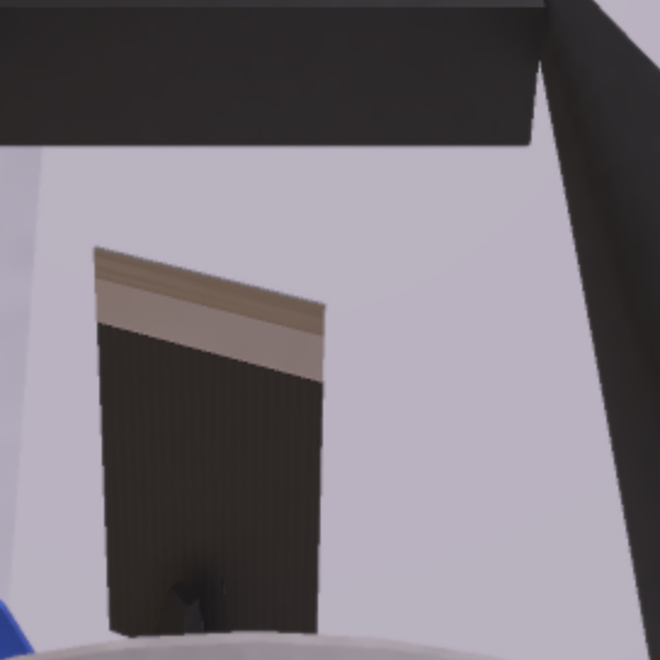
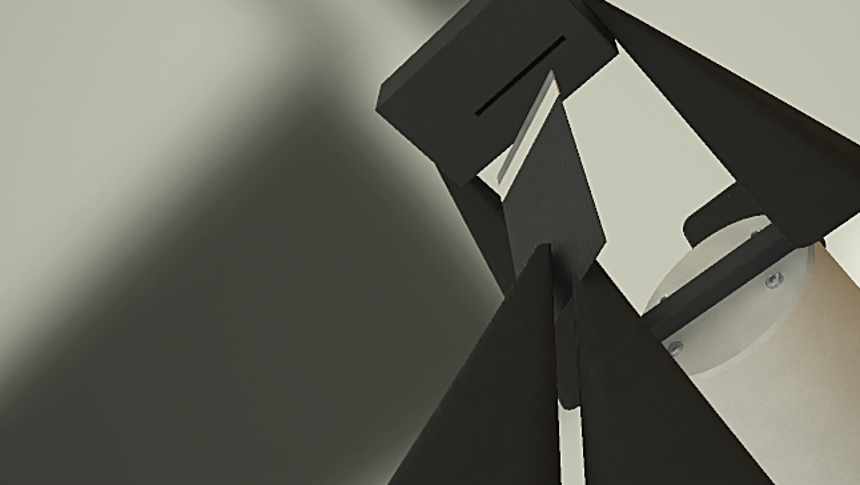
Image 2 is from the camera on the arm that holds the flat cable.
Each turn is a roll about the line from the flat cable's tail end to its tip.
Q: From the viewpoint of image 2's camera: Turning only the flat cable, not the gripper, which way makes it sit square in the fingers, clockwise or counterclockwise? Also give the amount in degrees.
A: 29 degrees counterclockwise
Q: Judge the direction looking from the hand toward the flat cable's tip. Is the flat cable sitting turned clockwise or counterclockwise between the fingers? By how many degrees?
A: 29 degrees clockwise
